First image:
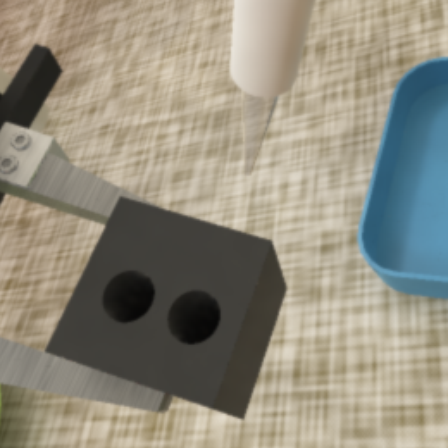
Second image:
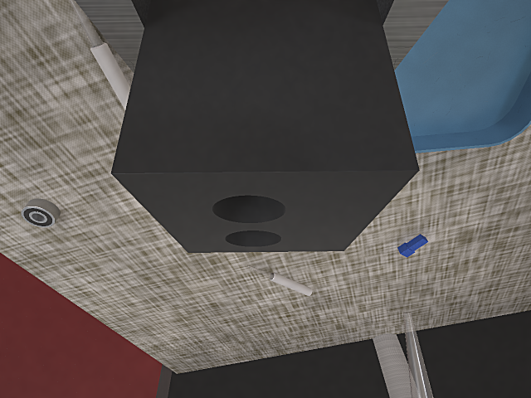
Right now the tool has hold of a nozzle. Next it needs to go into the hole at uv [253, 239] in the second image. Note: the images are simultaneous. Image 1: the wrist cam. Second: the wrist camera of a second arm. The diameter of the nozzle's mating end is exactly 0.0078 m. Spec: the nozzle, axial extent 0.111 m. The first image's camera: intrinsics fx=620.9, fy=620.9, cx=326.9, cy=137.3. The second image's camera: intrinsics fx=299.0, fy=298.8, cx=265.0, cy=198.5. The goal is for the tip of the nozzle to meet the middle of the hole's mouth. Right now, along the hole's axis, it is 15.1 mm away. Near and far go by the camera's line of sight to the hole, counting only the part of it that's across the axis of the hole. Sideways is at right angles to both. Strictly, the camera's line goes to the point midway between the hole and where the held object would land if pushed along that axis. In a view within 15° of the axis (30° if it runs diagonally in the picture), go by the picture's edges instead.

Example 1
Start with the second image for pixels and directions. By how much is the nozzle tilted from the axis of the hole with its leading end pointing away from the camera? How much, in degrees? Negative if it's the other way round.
-11
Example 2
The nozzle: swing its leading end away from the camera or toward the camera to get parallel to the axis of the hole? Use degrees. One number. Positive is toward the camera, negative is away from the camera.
-11
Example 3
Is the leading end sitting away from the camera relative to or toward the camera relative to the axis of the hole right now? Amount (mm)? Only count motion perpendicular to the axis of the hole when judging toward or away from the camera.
away, 9.9 mm
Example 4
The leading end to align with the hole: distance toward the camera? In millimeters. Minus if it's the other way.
+9.9
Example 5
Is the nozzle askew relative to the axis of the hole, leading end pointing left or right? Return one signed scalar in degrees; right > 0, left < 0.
-2
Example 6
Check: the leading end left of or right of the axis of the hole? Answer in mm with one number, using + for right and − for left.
+30.7
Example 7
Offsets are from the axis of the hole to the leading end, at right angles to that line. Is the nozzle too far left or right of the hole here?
right
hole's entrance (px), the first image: [194, 316]
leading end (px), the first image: [248, 173]
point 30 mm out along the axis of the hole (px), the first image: [160, 285]
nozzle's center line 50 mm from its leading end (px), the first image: [267, 45]
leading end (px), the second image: [406, 312]
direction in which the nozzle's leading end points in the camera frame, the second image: [-0.08, -0.97, 0.24]
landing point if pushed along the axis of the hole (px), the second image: [393, 242]
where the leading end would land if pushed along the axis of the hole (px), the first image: [255, 197]
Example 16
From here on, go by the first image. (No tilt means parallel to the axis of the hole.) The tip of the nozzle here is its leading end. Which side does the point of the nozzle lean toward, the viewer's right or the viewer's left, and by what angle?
The viewer's left, 10°
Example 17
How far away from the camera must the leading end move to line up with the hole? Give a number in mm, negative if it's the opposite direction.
-18.3
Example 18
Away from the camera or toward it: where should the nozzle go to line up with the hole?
Toward it
